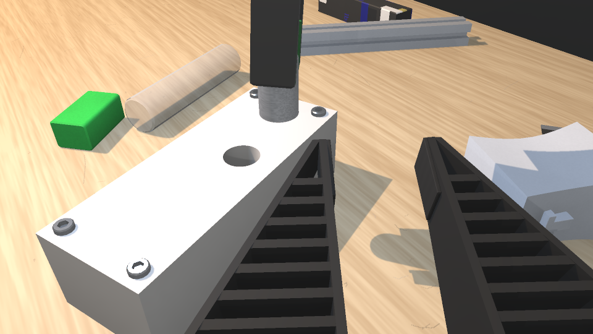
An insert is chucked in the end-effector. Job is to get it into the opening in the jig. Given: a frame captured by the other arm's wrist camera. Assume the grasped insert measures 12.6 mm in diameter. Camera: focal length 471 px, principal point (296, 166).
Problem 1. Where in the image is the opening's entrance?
(241, 155)

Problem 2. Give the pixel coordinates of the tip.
(279, 112)

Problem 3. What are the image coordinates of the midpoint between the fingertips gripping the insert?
(276, 75)

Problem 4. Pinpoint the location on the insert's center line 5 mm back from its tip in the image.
(278, 98)

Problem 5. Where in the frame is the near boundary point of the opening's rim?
(241, 166)

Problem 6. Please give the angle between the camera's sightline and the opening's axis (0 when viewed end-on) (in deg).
55.5

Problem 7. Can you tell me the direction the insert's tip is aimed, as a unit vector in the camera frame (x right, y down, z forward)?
[0.01, 0.81, 0.59]

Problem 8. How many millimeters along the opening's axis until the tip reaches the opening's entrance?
18 mm

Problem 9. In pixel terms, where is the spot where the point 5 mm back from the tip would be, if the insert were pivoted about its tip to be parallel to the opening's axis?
(278, 98)

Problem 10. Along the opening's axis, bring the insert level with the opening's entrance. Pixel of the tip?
(280, 159)

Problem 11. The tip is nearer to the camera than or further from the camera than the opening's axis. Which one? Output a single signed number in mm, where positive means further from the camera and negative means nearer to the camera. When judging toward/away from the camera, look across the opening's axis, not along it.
-3

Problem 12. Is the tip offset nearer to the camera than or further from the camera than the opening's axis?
Nearer

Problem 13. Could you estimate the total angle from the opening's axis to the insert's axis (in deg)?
0.0
